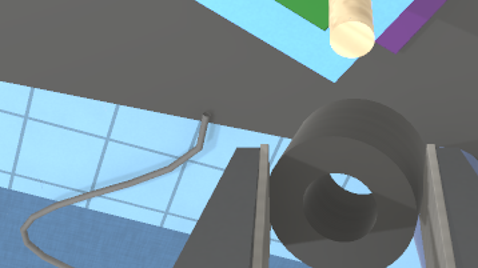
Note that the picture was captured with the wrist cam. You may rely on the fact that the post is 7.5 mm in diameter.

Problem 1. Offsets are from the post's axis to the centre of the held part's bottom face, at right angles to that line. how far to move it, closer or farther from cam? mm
closer, 7.0 mm

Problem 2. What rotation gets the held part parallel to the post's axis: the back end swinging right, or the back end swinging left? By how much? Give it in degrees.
Right, 12°

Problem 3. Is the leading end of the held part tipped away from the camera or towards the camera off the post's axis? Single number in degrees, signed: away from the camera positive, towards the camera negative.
19

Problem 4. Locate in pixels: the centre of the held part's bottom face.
(359, 163)

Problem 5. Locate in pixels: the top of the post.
(352, 39)

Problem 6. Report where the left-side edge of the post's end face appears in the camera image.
(329, 41)

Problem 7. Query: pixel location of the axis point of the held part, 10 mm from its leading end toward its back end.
(346, 193)

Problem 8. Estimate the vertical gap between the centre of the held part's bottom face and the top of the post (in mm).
22.1 mm

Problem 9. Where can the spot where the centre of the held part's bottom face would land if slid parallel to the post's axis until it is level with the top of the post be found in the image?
(355, 73)

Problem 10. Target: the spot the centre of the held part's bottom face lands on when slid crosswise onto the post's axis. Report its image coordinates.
(356, 127)
